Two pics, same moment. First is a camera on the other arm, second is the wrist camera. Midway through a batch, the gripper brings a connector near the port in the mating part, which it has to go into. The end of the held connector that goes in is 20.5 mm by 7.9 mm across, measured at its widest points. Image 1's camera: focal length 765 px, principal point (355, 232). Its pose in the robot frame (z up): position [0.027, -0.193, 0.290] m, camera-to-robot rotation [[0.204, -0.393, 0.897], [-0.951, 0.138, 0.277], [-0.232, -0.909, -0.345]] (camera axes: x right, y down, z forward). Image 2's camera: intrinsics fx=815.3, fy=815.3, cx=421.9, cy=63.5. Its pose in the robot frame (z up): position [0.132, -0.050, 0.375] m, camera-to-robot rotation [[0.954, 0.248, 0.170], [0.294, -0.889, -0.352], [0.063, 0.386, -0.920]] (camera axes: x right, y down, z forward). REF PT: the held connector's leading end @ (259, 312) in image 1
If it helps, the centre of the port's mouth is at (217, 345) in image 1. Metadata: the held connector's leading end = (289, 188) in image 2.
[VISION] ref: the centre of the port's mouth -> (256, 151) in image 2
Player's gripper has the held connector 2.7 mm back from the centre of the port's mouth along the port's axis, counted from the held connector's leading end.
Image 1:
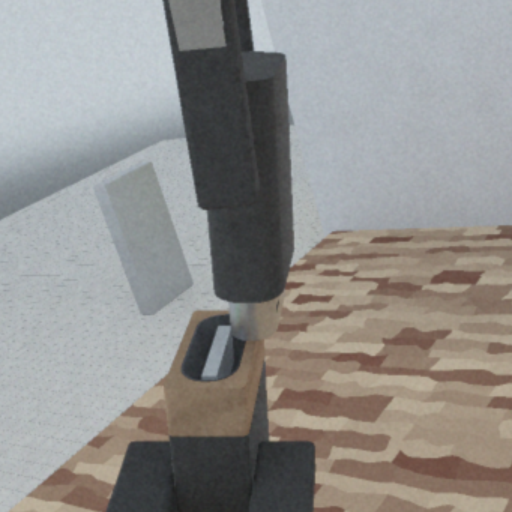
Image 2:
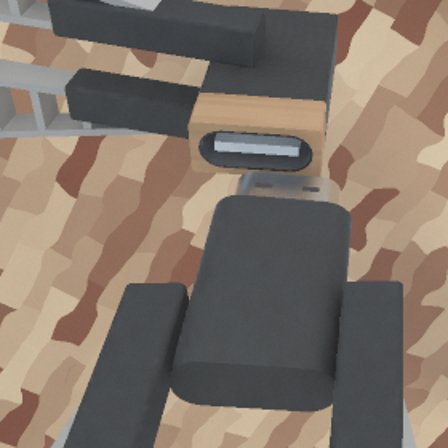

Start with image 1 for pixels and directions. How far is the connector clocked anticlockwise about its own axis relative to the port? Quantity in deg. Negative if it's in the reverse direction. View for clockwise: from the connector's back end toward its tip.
-1
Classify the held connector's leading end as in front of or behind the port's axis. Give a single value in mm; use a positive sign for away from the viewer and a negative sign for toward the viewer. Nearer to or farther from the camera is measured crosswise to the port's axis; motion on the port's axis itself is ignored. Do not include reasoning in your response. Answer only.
6
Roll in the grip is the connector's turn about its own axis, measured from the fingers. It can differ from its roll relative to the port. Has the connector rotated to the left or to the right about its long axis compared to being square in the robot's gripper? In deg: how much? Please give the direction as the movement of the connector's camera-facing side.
Left, 7 degrees
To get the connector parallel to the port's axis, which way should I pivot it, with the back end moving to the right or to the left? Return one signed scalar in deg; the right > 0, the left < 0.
0
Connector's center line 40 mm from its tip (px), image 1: (245, 89)
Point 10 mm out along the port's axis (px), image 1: (212, 293)
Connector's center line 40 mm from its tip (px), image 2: (258, 365)
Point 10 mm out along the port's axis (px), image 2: (247, 187)
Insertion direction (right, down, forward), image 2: [-0.01, -0.59, 0.81]
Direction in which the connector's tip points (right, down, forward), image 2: [-0.01, -0.58, 0.81]
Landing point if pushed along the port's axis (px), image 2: (290, 178)
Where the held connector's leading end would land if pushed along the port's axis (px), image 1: (260, 325)
